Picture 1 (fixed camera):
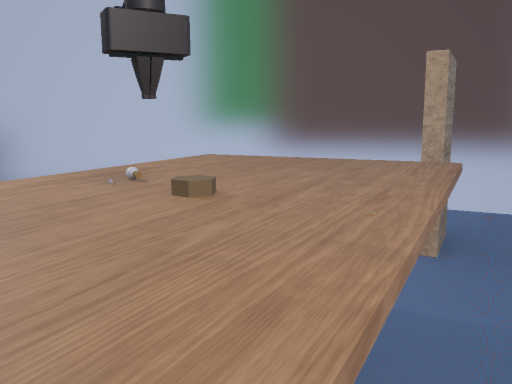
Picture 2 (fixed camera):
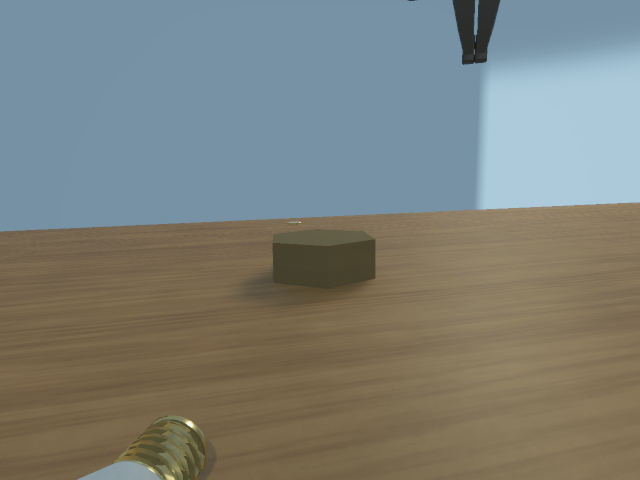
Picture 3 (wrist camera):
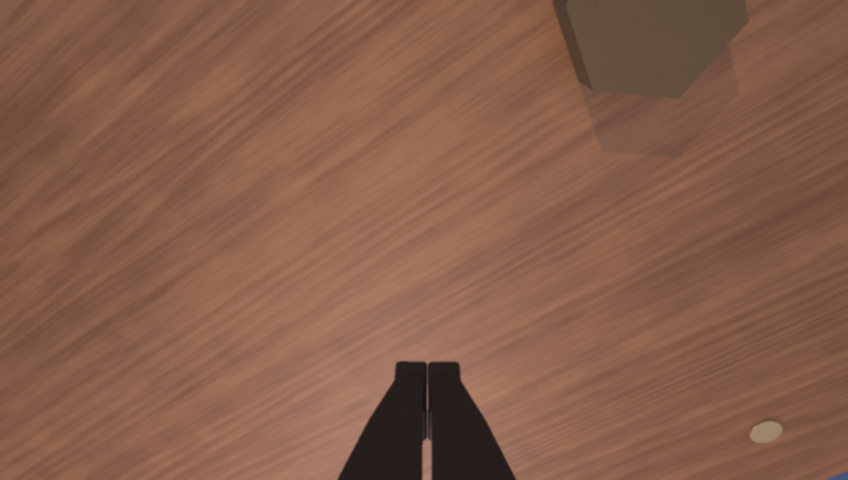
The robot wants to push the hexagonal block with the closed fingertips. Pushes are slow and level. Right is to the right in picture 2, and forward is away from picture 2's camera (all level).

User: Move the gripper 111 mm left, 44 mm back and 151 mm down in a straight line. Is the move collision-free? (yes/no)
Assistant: no
